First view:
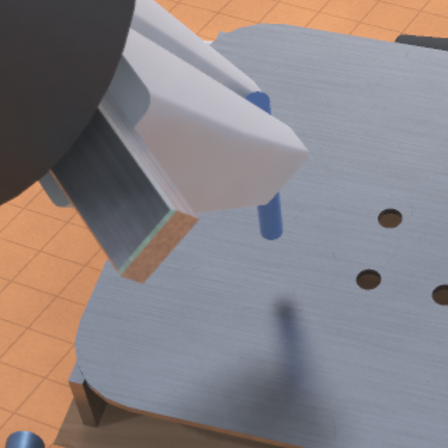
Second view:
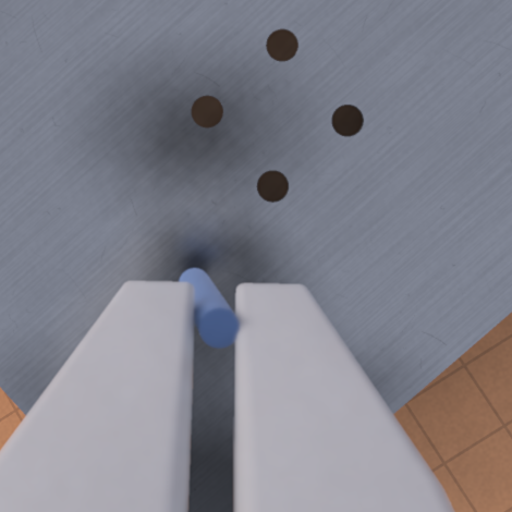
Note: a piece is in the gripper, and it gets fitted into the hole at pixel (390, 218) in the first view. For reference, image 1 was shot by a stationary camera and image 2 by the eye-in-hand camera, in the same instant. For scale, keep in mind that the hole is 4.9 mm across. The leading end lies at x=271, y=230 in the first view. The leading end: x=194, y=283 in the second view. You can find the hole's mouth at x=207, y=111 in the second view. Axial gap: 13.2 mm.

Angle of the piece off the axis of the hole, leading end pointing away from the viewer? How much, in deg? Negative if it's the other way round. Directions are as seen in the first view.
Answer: 4
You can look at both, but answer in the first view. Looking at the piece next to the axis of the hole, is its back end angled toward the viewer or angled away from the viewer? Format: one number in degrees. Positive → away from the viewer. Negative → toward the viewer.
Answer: -4
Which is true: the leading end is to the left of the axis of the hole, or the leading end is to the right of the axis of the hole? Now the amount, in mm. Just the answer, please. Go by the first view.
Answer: 23.1 mm left
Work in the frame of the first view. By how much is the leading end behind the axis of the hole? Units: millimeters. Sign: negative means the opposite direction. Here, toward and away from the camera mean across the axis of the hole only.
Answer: -9.2
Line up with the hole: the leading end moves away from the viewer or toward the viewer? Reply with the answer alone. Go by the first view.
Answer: Away
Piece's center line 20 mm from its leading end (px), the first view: x=264, y=169
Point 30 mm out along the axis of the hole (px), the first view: x=382, y=121
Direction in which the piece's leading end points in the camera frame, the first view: [0.09, 0.50, 0.86]
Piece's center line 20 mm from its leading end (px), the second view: x=205, y=302
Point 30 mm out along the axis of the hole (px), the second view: x=209, y=108
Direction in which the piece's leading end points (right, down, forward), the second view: [-0.08, -0.08, 0.99]
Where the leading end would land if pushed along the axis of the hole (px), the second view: x=194, y=273
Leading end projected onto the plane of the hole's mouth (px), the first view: x=278, y=270
